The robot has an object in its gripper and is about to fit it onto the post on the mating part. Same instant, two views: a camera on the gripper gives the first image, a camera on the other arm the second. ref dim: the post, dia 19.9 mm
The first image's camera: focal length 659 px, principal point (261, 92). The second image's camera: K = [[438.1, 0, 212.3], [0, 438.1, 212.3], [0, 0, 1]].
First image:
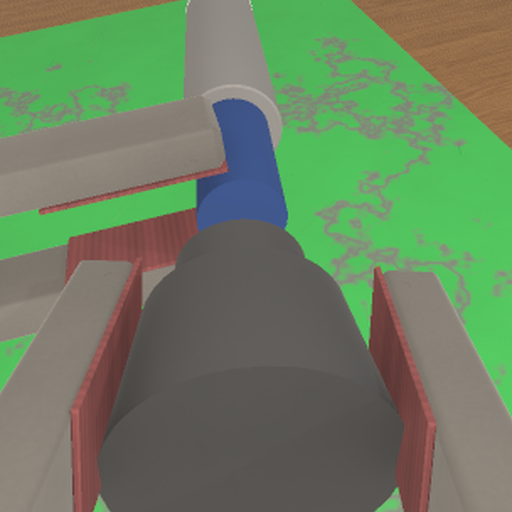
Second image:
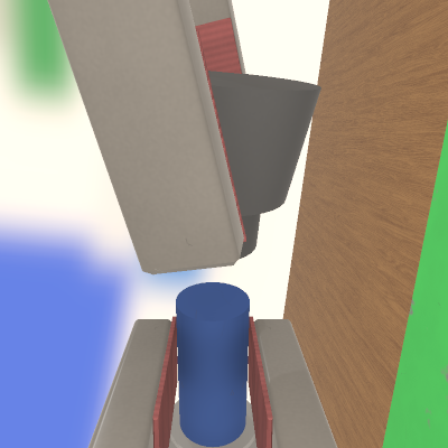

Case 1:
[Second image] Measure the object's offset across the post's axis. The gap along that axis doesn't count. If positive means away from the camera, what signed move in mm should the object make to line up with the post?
+1.3 mm
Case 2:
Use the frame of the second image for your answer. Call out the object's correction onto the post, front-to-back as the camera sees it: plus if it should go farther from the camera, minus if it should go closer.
+1.3 mm
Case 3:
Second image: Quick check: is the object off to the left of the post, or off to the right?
It's off to the left.
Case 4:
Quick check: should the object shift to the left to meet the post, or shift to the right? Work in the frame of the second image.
It should shift to the right.
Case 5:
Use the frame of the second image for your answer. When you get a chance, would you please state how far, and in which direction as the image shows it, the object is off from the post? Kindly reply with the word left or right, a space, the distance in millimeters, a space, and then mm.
left 1.6 mm
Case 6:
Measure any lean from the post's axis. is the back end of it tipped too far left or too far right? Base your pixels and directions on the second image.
right
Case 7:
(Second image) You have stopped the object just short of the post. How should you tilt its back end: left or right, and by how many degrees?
Left, 4.7°
